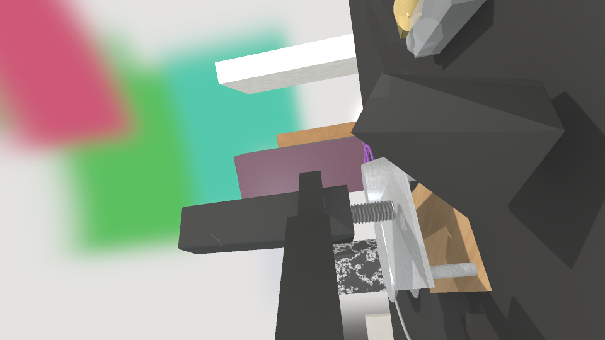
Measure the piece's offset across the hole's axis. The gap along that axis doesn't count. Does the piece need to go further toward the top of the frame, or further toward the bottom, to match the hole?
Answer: Further toward the bottom
